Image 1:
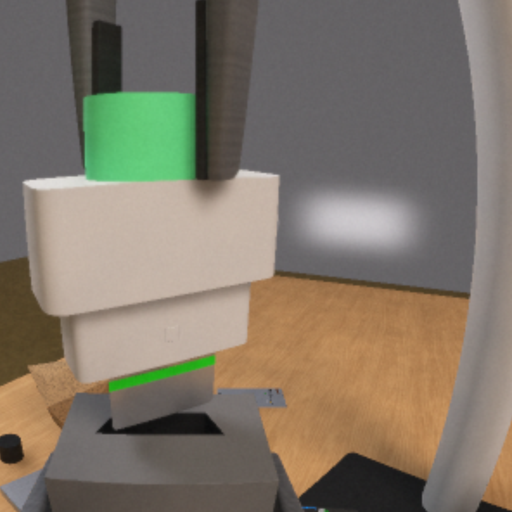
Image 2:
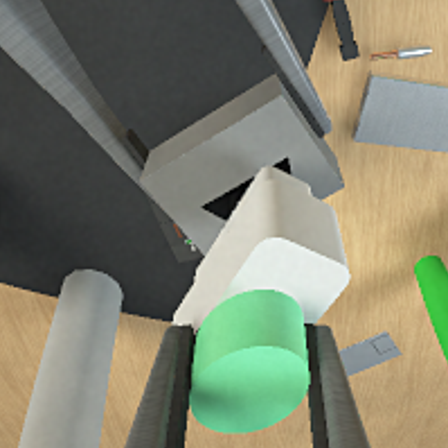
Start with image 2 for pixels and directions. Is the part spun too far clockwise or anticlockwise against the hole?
anticlockwise
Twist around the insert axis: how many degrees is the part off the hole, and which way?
27°, counterclockwise
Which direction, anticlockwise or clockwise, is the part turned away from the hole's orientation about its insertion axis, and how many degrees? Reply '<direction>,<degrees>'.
anticlockwise,27
